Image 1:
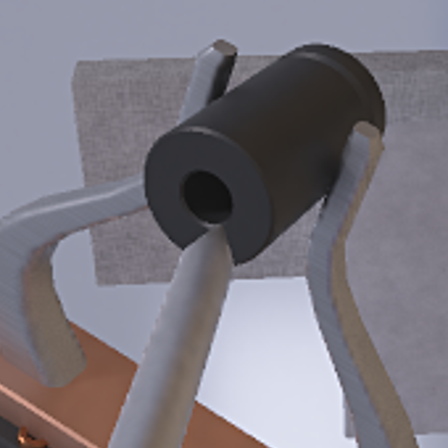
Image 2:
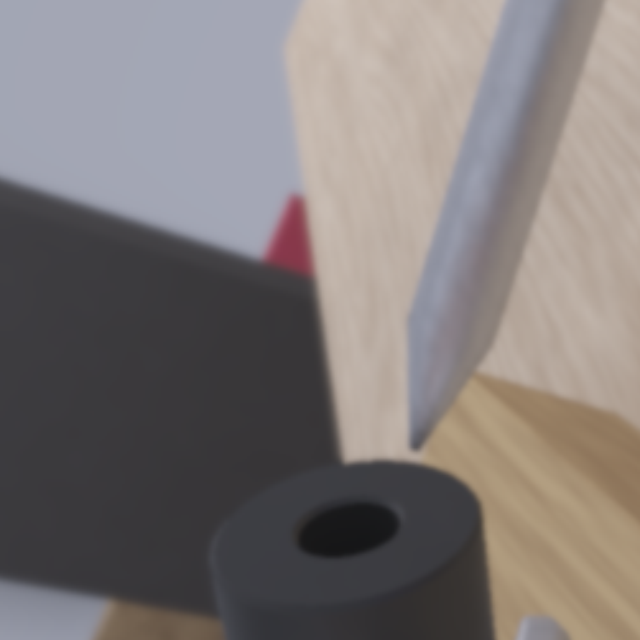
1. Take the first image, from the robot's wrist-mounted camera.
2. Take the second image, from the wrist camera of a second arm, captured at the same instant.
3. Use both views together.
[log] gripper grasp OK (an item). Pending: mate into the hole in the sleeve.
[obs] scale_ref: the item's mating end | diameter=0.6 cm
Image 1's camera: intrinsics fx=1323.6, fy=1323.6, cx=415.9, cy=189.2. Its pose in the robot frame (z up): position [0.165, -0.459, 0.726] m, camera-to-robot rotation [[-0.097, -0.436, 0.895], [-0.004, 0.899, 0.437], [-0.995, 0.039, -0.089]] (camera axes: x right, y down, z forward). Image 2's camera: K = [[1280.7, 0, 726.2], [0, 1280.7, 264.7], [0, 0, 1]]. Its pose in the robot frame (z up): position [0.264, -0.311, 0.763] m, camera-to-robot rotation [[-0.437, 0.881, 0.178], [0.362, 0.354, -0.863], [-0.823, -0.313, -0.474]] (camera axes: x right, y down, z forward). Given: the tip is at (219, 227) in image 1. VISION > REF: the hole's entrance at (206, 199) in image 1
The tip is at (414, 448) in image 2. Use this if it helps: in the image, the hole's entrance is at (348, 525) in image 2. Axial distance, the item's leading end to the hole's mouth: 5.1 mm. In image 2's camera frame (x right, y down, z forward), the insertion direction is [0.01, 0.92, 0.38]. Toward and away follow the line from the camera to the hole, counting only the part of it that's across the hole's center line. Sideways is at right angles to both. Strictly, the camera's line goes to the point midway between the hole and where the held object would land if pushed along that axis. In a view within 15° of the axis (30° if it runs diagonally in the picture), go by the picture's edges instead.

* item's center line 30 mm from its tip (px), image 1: (169, 375)
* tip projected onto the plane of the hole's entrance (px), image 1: (242, 209)
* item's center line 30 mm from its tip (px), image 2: (547, 26)
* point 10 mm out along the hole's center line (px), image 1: (158, 235)

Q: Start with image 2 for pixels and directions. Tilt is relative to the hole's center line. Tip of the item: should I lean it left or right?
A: Right.

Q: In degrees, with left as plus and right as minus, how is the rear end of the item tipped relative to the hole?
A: -21.9°
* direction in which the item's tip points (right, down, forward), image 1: [0.02, -0.43, 0.90]

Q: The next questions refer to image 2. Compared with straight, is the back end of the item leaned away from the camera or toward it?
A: Away from the camera

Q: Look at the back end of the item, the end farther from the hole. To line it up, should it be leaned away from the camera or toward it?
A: Toward it
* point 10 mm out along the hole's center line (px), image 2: (329, 396)
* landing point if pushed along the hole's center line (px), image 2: (422, 512)
